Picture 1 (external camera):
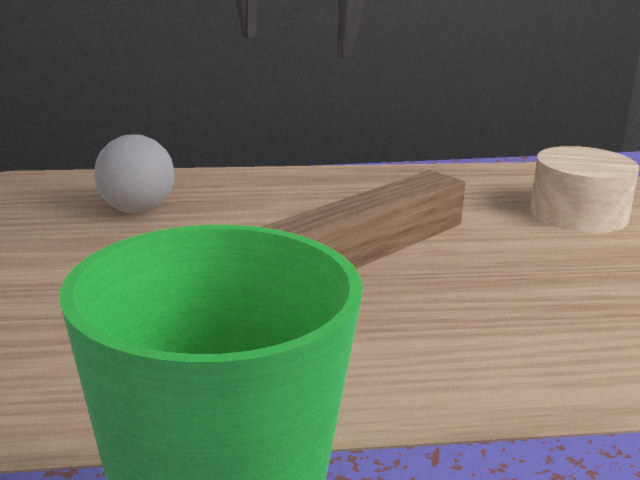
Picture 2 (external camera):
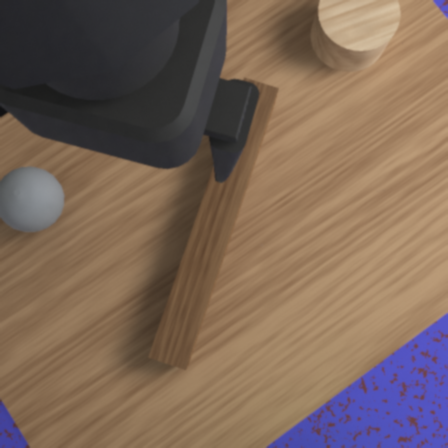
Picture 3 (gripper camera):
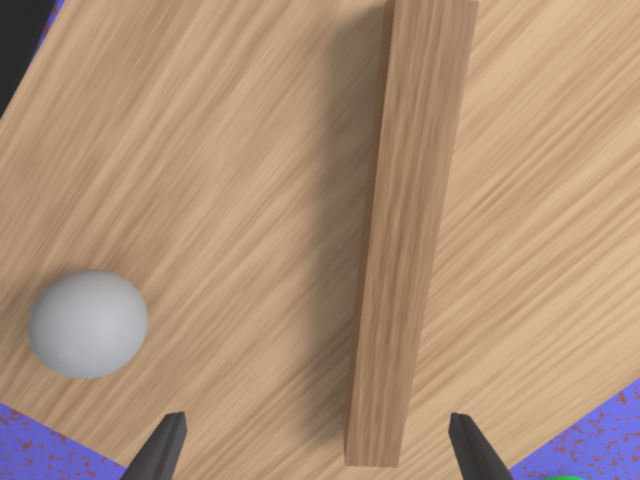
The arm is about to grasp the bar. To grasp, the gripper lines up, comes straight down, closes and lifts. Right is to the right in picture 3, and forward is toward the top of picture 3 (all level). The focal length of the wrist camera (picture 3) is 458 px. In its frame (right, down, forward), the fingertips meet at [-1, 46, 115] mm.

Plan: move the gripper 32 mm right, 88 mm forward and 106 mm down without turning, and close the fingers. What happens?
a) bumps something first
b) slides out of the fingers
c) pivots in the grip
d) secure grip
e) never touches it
d
